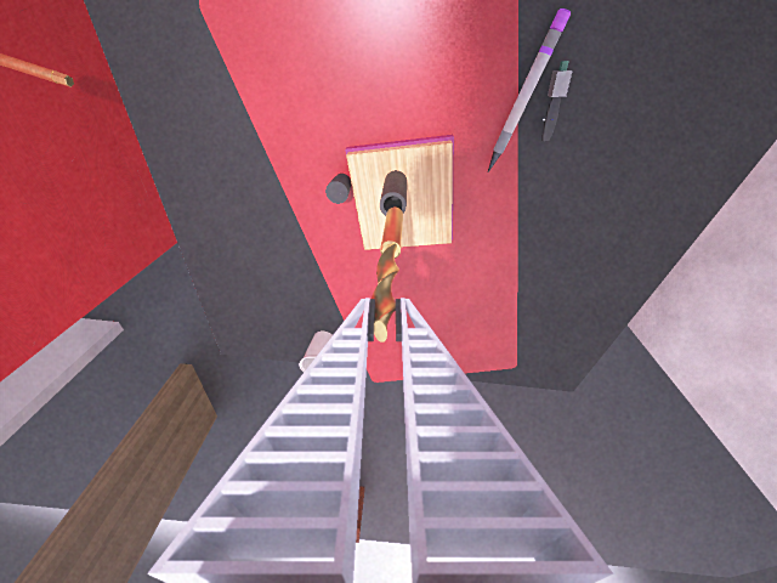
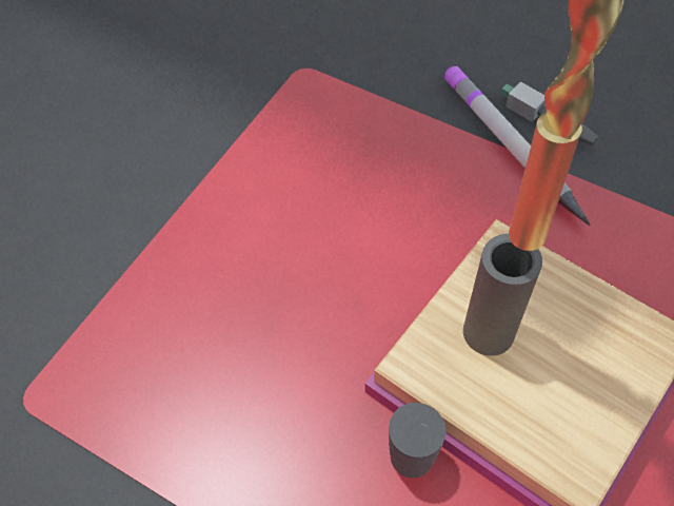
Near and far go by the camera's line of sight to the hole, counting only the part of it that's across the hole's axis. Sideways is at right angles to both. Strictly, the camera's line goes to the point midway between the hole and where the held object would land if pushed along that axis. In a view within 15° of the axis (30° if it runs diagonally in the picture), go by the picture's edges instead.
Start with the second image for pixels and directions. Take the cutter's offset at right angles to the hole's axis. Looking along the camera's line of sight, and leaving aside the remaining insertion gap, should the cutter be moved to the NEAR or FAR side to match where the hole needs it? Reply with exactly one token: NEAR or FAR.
NEAR

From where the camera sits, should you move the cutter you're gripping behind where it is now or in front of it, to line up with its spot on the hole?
In front

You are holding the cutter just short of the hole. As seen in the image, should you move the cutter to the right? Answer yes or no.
No

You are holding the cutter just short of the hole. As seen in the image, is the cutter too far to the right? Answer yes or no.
Yes

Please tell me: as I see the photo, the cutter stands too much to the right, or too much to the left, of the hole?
Too much to the right
